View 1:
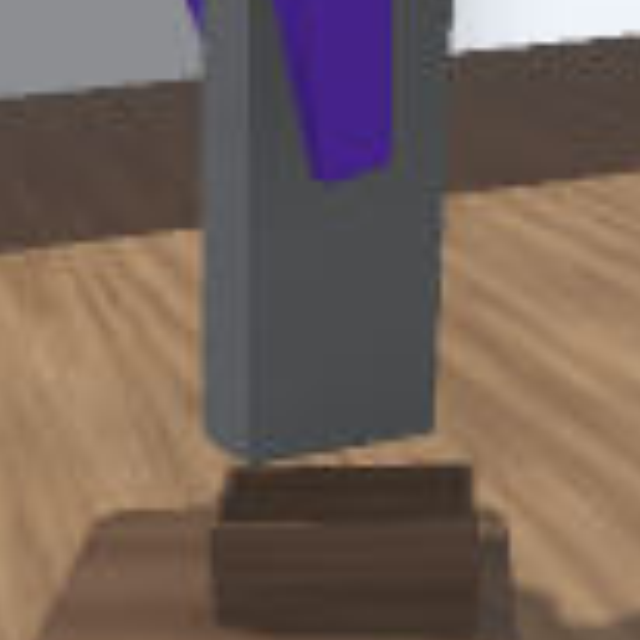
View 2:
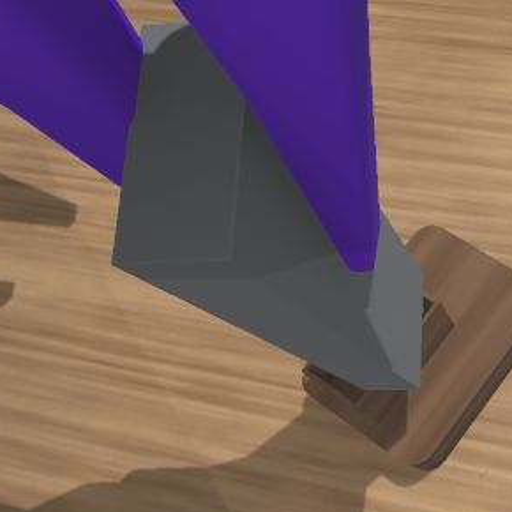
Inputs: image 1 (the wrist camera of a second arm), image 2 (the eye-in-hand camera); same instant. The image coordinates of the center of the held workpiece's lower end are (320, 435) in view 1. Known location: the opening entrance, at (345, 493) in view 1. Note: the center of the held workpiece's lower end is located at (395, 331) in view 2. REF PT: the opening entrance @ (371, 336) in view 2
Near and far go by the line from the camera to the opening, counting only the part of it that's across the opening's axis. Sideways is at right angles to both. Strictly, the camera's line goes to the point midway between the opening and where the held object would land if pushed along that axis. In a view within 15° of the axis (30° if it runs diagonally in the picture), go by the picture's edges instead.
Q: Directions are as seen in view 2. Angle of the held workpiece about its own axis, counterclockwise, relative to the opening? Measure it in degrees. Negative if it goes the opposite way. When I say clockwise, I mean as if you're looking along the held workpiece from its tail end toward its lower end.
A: +34.7

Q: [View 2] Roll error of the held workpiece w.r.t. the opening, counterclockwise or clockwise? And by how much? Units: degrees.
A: Counterclockwise, 34.7°

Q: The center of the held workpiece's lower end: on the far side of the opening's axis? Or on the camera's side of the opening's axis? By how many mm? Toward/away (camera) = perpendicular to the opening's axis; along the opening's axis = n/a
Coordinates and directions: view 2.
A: Camera's side, 7.5 mm

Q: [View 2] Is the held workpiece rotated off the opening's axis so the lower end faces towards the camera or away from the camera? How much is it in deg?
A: Away, 4.6°

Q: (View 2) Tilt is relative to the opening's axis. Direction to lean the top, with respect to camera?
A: Away from the camera.

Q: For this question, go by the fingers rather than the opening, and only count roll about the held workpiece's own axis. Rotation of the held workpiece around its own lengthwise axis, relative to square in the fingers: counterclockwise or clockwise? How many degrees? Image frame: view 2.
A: Counterclockwise, 0.4°

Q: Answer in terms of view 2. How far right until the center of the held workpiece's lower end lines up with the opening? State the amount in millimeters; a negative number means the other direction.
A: -5.6
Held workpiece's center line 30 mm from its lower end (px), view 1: (323, 239)
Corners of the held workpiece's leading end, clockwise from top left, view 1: (203, 437), (383, 407), (434, 433), (248, 467)
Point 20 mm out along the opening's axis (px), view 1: (339, 365)
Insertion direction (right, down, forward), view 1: [0.05, 0.93, 0.35]
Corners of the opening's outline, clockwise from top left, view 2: (385, 272), (434, 302), (355, 404), (306, 369)
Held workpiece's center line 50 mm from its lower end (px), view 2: (282, 227)
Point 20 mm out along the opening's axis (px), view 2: (335, 301)
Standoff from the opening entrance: 5.7 mm
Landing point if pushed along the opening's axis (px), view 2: (403, 340)
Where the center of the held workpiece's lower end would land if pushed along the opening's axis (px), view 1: (321, 470)
